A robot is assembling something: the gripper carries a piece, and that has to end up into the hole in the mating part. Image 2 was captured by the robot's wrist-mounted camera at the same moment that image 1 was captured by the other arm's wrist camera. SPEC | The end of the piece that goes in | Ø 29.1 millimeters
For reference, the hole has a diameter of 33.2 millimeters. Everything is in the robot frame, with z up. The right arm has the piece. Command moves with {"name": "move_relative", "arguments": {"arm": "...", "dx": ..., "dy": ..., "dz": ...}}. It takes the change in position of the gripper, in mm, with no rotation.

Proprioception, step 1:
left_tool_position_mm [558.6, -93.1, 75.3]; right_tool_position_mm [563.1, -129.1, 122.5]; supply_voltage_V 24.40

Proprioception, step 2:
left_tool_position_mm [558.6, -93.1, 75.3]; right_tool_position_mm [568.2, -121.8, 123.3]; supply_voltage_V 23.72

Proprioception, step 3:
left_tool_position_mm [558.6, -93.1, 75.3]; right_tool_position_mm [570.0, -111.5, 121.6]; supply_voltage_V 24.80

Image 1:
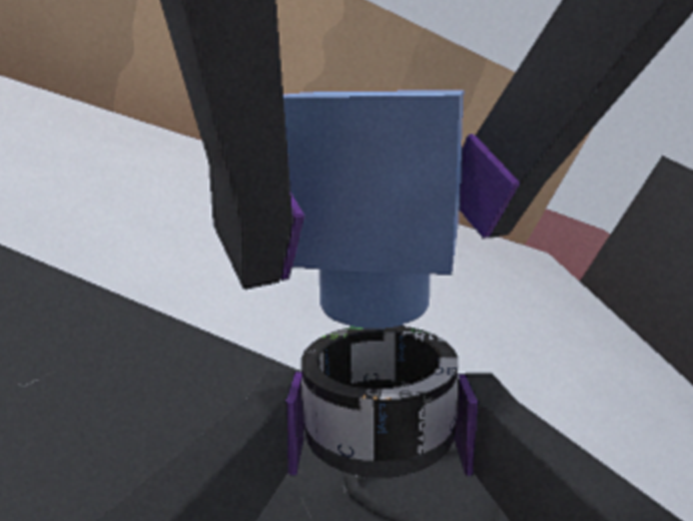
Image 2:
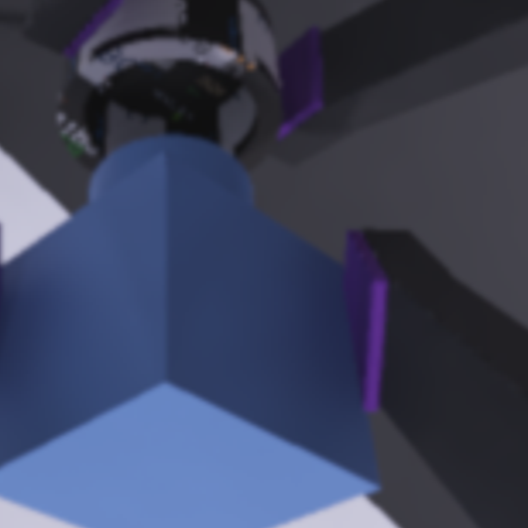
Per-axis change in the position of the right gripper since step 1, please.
[6.9, 17.6, -0.9]
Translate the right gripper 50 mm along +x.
{"name": "move_relative", "arguments": {"arm": "right", "dx": 50.0, "dy": 0.0, "dz": 0.0}}
